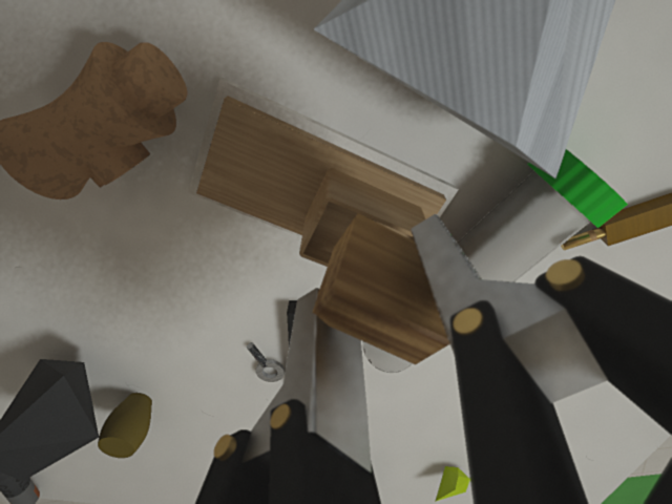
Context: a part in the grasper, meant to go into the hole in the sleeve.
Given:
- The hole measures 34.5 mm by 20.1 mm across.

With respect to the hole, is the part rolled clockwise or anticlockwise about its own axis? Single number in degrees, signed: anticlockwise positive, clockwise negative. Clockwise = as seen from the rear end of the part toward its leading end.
-0.4

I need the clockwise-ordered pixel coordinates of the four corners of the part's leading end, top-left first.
[360, 214], [455, 262], [426, 286], [339, 244]

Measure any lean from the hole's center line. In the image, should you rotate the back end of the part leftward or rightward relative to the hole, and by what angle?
Rightward, 16.4°

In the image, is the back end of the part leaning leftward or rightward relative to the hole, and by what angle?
Leftward, 16.4°

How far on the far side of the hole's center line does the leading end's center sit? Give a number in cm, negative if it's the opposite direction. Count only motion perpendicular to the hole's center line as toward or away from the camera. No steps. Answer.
-0.6

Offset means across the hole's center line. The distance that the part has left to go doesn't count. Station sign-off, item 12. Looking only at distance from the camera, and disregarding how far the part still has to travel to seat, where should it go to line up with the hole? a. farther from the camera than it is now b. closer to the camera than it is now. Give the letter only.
a

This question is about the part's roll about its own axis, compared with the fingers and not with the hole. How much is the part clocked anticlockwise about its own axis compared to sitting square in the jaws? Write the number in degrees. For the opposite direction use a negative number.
28.6

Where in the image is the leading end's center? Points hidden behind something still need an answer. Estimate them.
[395, 252]

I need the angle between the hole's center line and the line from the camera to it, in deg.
32.3°

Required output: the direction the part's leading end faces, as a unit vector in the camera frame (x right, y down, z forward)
[0.25, -0.73, 0.63]

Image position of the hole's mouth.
[366, 249]

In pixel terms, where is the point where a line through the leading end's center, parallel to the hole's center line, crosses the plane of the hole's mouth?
[390, 228]

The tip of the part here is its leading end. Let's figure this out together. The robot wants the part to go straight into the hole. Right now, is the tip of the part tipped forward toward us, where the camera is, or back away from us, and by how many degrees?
Forward toward us, 14.2 degrees.

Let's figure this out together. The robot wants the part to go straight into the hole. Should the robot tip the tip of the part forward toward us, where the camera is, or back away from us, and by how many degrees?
Back away from us, 14.2 degrees.

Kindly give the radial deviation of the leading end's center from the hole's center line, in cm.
1.0 cm
